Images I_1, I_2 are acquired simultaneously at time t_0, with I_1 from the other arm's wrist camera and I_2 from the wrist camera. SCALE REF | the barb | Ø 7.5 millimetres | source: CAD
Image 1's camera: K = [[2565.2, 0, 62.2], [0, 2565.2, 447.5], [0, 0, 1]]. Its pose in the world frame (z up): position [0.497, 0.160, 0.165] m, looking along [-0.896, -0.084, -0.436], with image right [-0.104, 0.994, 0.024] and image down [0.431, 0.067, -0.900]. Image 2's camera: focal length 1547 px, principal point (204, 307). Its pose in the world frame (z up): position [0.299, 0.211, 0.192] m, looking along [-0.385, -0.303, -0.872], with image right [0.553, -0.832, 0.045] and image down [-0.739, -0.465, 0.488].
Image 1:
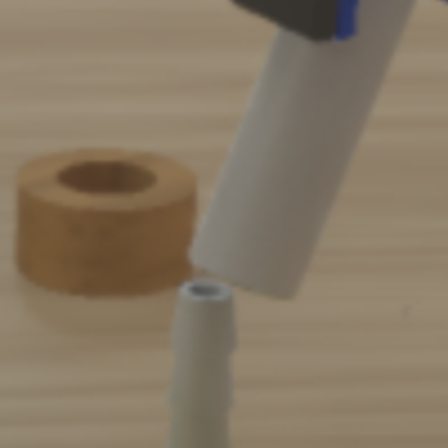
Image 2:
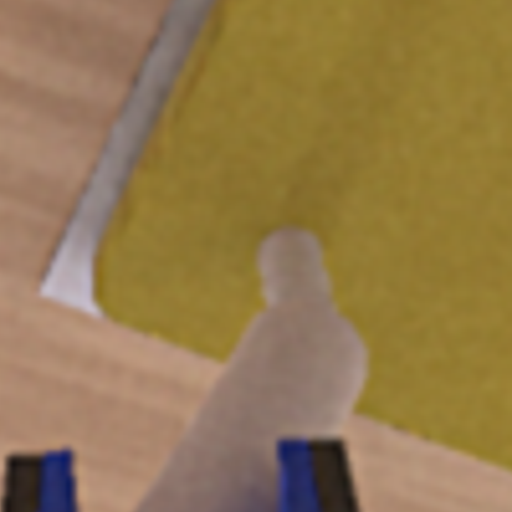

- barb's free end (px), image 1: (206, 290)
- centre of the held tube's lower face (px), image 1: (241, 277)
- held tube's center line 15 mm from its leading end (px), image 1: (293, 146)
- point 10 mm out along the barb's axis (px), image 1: (210, 203)
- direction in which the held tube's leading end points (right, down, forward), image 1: [-0.35, 0.90, 0.27]
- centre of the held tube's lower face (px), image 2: (305, 355)
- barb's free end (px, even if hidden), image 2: (315, 380)
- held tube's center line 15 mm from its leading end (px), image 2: (262, 434)
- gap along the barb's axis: 3.0 mm
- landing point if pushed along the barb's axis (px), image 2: (302, 340)
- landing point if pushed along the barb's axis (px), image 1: (240, 303)
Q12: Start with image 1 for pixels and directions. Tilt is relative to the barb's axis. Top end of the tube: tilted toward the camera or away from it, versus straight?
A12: Away
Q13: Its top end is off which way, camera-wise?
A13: Away from the camera.
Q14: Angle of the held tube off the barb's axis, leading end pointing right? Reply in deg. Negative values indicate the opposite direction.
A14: -18
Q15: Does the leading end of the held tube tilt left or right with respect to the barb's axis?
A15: left
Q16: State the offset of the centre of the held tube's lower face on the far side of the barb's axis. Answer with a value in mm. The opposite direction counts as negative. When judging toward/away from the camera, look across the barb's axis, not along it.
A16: -3.3
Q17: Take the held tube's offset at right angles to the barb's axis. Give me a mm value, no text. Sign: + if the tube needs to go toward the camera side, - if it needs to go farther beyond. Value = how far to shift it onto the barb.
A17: -3.3
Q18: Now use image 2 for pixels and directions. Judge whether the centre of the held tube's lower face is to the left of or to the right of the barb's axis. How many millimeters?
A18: 0.4 mm left
